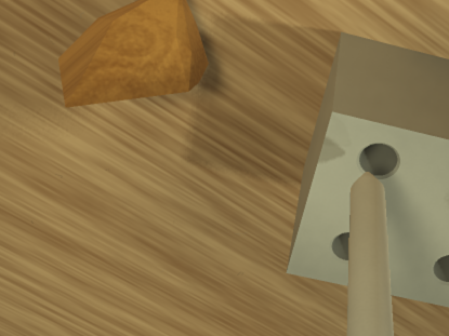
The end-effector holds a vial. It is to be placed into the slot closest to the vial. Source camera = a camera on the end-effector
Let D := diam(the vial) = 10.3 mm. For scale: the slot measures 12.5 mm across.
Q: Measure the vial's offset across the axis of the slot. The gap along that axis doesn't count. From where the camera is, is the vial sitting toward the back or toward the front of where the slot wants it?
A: front

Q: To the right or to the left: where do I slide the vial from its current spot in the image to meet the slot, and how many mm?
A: To the right, 3.5 mm

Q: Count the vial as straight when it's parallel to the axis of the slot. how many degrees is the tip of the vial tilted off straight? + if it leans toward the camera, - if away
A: -2°

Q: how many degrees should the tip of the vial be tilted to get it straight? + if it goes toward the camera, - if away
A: +2°

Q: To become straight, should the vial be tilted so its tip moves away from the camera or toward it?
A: It should be tilted so its tip moves toward the camera.
